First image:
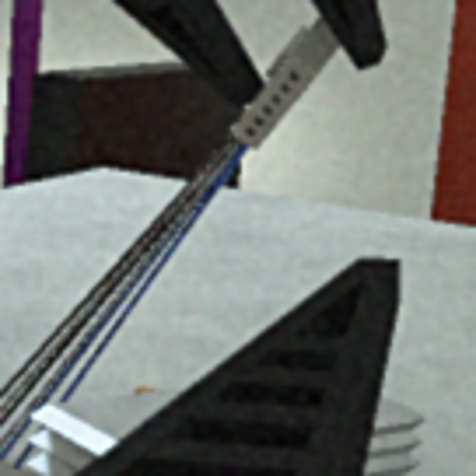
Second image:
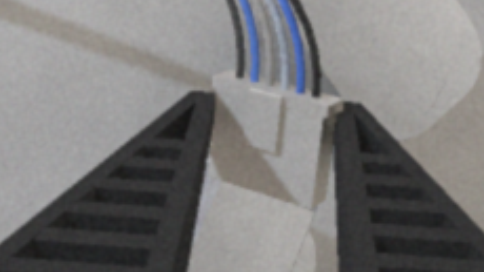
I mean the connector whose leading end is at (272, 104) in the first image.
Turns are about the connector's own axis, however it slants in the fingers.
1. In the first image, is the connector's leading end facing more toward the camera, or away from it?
toward

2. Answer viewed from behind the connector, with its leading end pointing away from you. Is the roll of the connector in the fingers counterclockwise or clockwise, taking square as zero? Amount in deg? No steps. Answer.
clockwise, 28°

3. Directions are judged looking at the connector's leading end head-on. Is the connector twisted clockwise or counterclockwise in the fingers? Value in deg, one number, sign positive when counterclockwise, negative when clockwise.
28
